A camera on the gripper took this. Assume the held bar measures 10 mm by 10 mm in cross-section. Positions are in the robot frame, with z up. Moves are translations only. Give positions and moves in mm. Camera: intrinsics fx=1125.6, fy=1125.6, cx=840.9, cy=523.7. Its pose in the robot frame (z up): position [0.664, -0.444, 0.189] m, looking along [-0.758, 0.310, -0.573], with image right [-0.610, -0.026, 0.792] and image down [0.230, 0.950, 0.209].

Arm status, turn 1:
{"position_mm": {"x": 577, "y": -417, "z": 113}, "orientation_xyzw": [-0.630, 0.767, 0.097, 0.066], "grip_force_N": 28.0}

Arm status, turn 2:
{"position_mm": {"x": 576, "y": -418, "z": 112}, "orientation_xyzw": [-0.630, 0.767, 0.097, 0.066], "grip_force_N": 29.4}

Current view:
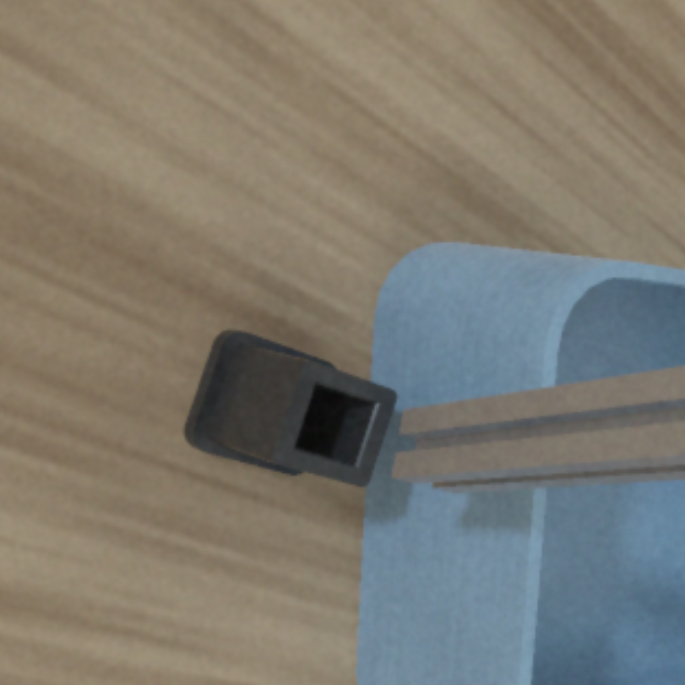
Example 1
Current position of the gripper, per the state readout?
{"x": 576, "y": -418, "z": 112}

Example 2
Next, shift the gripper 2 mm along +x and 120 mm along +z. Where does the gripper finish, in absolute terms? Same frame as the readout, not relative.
{"x": 578, "y": -418, "z": 232}

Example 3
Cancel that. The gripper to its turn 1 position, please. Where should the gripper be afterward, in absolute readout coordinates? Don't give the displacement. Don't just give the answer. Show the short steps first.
Now at {"x": 576, "y": -418, "z": 112}
Move by {"x": 1, "y": 1, "z": 1}
x: 576 + 1 = 577
y: -418 + 1 = -417
z: 112 + 1 = 113
Final answer: {"x": 577, "y": -417, "z": 113}

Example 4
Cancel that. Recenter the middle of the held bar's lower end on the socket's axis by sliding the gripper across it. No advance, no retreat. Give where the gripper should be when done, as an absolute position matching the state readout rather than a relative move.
{"x": 577, "y": -418, "z": 112}
